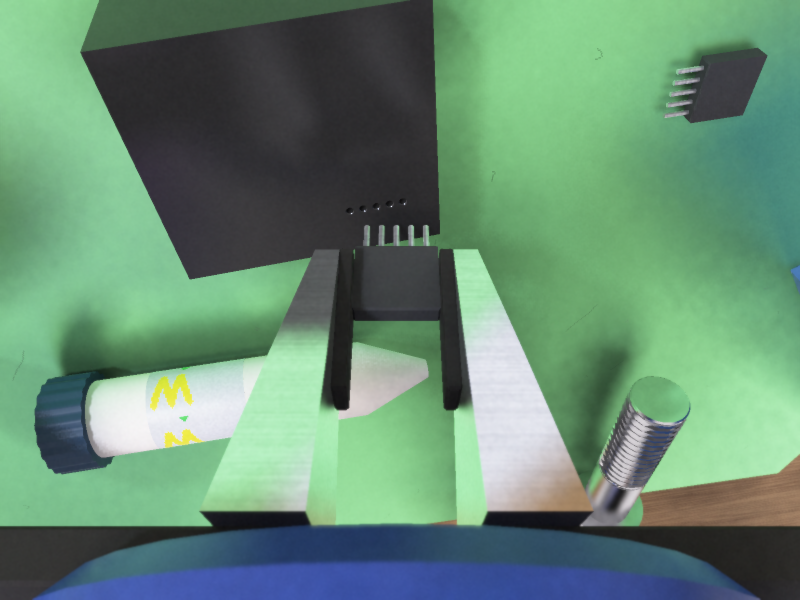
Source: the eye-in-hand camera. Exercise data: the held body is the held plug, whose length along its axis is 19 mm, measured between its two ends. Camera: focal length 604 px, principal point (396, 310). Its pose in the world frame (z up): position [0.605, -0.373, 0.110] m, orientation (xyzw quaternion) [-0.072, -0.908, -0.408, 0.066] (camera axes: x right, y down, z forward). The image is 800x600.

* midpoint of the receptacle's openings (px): (376, 206)
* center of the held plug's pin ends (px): (396, 227)
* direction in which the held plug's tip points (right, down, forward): [0.00, -0.83, 0.56]
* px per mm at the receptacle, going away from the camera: 4.2
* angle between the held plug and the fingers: 0°
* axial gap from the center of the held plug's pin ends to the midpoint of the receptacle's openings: 10.4 mm
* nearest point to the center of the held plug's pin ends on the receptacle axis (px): (385, 242)
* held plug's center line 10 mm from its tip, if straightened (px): (407, 266)
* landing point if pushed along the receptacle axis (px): (386, 190)
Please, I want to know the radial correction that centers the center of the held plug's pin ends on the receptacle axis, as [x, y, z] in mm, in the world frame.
[2.2, 3.2, 0.0]
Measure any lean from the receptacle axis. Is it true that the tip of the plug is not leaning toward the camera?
No
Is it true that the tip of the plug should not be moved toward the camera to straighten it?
Yes
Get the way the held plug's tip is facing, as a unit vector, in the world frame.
[-0.19, -0.12, -0.98]
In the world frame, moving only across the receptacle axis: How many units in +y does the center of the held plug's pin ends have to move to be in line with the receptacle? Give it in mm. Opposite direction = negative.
3.2
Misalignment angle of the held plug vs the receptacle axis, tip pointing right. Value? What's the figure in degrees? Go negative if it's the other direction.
11
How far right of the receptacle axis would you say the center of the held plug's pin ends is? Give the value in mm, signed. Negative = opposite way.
2.5
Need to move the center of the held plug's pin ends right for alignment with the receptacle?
no
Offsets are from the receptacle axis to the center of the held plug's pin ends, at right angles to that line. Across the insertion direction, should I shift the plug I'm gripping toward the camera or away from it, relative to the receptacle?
I should shift it away from the camera.
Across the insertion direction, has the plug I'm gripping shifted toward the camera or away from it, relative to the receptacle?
It has shifted toward the camera.
